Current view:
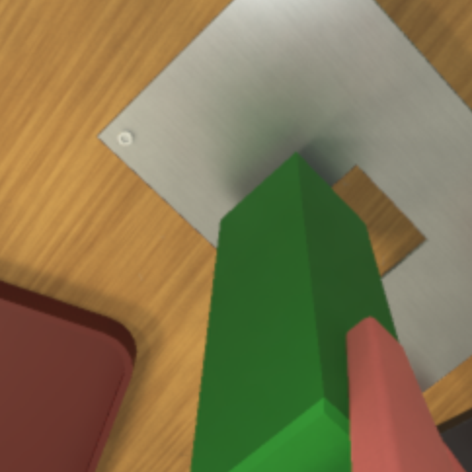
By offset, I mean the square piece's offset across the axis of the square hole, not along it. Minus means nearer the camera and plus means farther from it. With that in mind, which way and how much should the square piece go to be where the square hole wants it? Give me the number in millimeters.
+12 mm

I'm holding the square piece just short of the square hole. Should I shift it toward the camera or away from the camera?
I should shift it away from the camera.

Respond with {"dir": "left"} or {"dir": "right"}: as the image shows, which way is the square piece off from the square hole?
{"dir": "left"}
